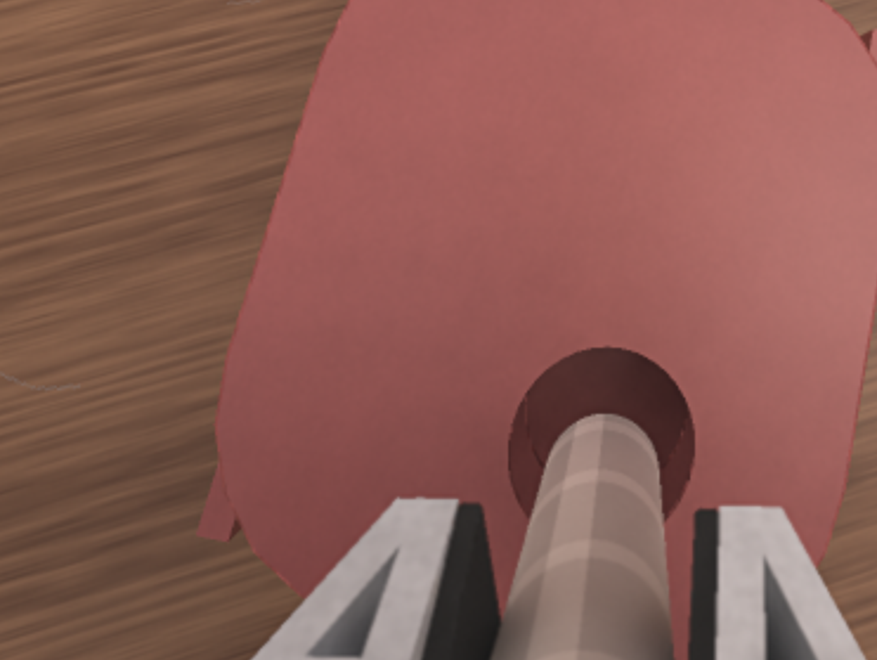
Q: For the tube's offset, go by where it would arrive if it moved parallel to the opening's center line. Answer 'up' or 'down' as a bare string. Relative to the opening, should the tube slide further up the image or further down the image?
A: up
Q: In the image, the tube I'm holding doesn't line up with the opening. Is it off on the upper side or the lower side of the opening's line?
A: lower
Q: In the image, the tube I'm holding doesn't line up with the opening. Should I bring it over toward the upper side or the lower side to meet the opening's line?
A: upper
